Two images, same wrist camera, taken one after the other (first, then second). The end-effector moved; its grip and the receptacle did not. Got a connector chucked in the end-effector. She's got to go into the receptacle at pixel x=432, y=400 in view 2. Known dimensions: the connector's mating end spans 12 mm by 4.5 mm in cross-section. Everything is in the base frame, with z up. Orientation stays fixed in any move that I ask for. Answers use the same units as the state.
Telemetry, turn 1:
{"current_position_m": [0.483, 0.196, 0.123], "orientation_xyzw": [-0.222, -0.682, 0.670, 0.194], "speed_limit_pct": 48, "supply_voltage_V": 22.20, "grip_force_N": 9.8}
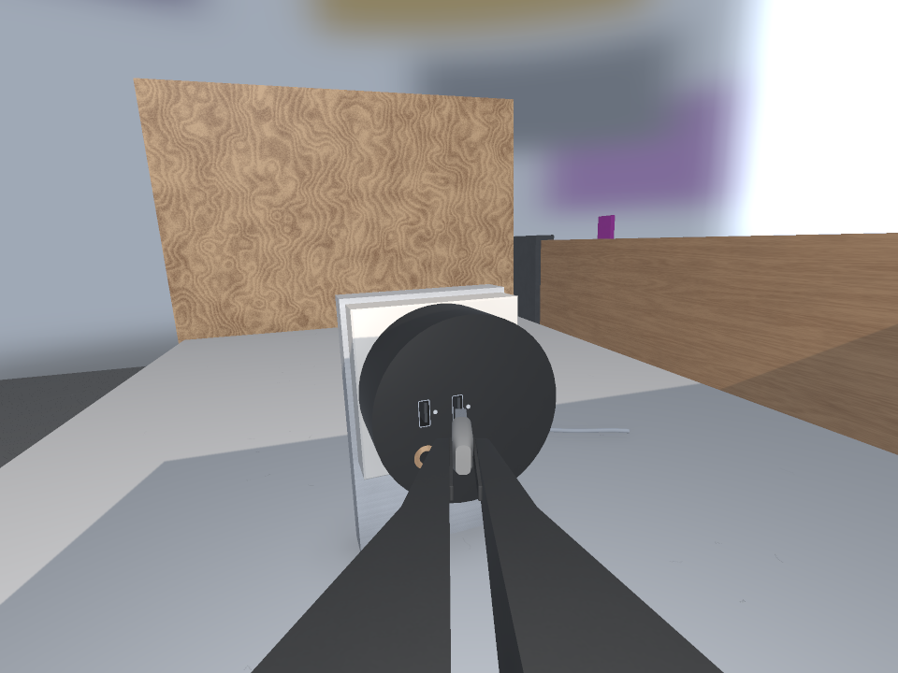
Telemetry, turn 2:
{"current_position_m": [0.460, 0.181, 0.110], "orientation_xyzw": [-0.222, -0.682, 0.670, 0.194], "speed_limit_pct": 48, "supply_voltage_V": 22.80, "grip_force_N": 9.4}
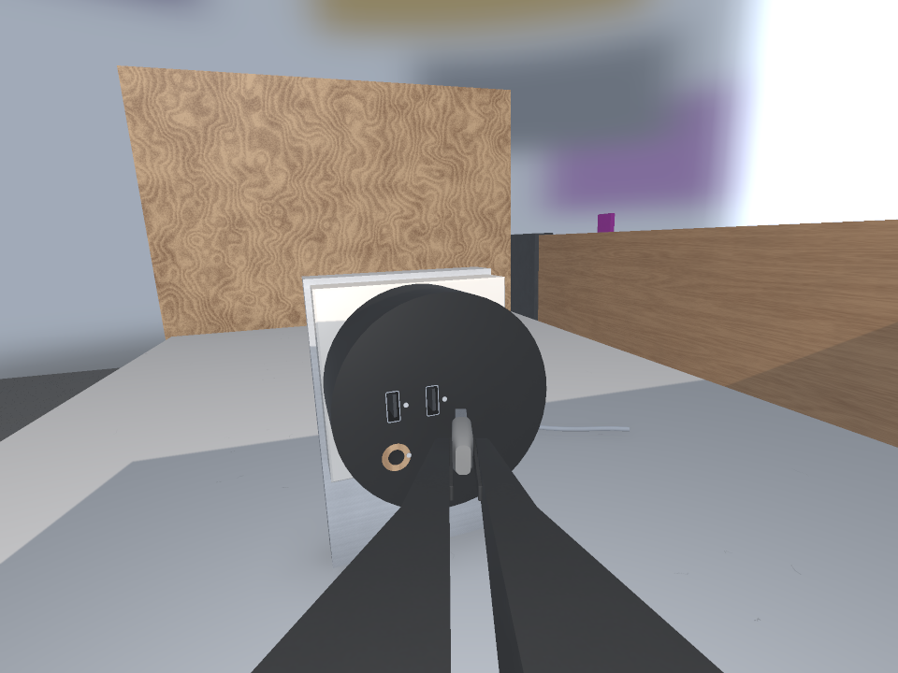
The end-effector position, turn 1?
[0.483, 0.196, 0.123]
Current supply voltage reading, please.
22.80 V
